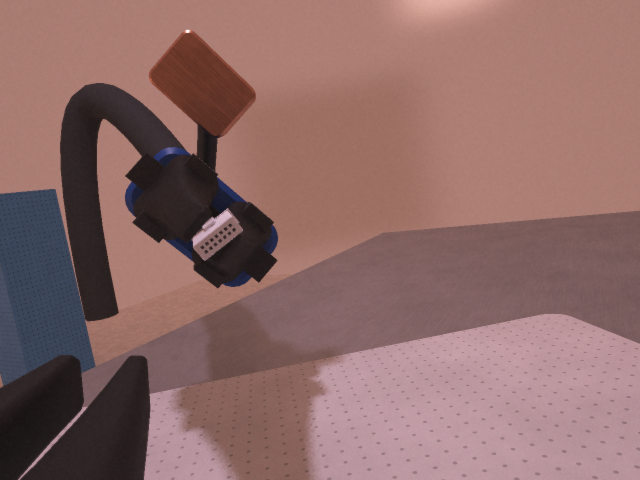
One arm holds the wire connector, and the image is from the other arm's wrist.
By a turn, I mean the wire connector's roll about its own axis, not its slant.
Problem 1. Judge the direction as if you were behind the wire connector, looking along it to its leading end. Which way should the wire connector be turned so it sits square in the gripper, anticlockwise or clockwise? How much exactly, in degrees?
clockwise, 11 degrees
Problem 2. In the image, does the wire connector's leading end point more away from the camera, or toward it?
toward
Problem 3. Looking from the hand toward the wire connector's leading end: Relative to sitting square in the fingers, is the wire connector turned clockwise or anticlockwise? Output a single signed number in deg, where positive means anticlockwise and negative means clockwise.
11
